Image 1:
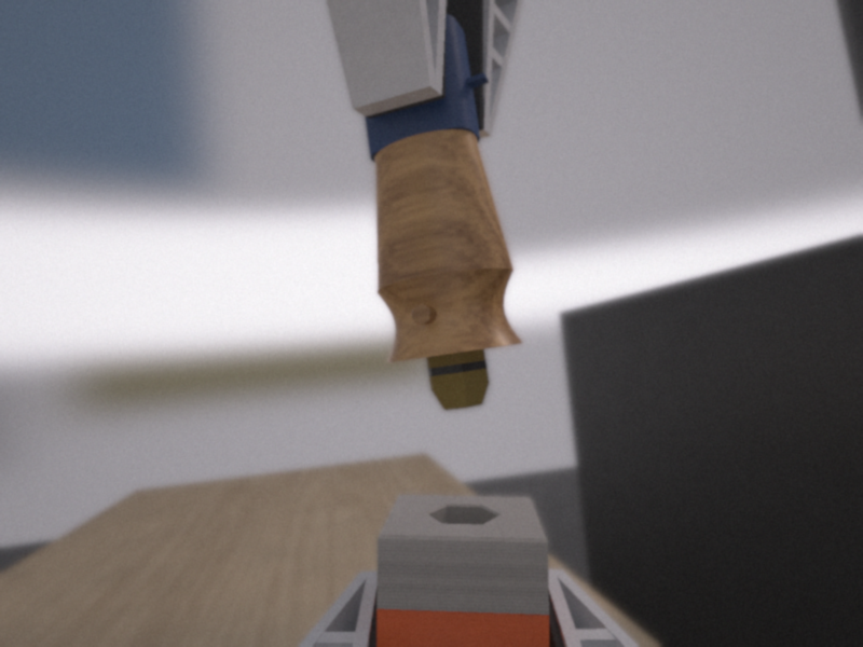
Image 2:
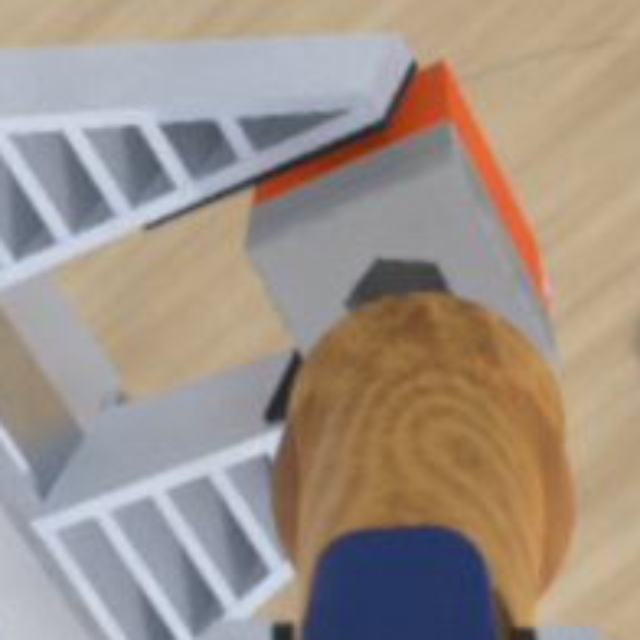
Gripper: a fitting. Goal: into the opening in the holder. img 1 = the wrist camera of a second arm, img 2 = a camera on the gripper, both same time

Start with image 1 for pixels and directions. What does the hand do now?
Swing the fitting's back end 8° to the right, pivoting on its tip. Turn it 19° anticlockwise, as seen from its back end. Move the fitting 2.1 mm nearer to the camera. Then guide it straight in.

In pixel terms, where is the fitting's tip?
[462, 407]

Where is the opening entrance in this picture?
[463, 513]

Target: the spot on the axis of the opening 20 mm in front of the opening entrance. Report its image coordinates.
[462, 367]

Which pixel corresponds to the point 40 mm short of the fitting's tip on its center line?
[422, 134]

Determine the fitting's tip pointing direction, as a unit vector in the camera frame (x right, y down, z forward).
[0.14, 0.99, -0.07]

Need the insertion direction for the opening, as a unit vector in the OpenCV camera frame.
[0.00, 1.00, -0.04]

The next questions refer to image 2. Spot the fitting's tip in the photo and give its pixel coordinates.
[428, 388]

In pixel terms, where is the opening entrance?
[401, 308]

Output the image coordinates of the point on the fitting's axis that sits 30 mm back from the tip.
[415, 597]

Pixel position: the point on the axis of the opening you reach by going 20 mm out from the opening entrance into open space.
[403, 443]

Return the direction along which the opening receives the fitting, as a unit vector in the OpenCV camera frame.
[0.05, -0.25, 0.97]

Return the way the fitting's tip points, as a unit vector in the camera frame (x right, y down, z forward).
[0.10, -0.12, 0.99]

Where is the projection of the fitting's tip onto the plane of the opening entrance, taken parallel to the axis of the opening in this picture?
[424, 298]

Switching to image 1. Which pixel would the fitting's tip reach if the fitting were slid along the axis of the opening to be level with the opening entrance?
[462, 509]

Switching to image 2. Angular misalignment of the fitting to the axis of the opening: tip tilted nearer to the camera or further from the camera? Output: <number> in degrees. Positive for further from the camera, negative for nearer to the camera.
8

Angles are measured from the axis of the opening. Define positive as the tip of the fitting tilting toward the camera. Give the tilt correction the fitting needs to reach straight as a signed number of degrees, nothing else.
8
